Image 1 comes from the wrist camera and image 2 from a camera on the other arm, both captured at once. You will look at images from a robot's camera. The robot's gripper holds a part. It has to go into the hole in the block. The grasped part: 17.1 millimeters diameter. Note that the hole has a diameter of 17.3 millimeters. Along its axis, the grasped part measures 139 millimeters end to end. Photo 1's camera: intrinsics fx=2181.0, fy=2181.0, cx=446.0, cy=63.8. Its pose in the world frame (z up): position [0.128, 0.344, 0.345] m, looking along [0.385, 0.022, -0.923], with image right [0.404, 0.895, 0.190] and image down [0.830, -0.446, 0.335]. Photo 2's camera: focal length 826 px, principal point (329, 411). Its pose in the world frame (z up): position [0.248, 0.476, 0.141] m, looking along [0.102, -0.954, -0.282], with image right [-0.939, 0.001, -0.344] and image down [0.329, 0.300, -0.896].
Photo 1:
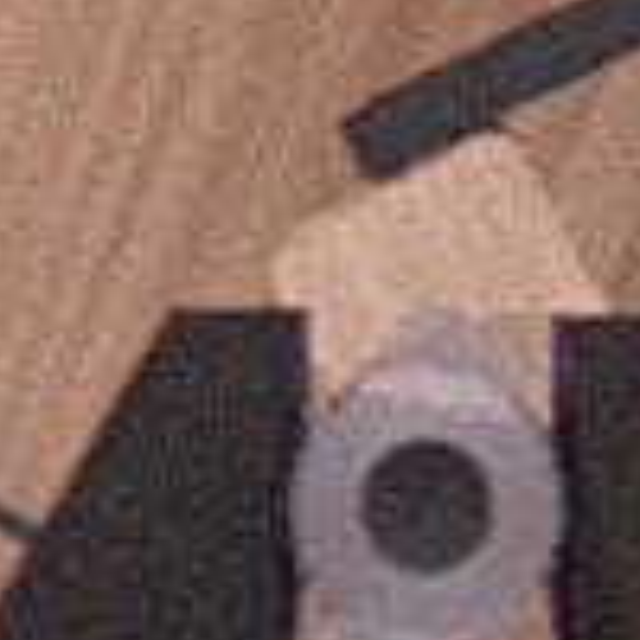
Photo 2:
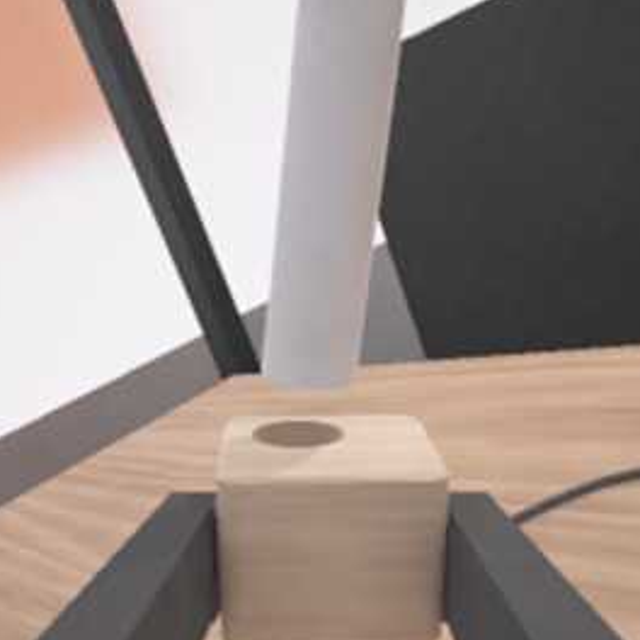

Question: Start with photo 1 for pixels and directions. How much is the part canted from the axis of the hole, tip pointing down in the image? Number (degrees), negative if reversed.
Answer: +7

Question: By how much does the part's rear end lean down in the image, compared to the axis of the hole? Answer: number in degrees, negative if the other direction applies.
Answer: -7

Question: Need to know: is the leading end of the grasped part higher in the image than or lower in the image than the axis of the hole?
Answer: higher

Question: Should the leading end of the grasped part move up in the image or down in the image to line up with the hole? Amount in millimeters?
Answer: down, 2.1 mm
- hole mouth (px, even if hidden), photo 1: (436, 375)
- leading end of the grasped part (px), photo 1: (435, 374)
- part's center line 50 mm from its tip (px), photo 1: (433, 403)
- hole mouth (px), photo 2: (298, 433)
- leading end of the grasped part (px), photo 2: (308, 375)
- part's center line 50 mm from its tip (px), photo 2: (342, 80)
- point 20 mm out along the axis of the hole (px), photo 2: (298, 326)
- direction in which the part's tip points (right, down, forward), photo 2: [-0.12, 0.94, 0.31]
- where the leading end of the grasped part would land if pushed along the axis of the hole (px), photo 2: (308, 435)
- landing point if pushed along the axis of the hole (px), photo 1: (436, 359)
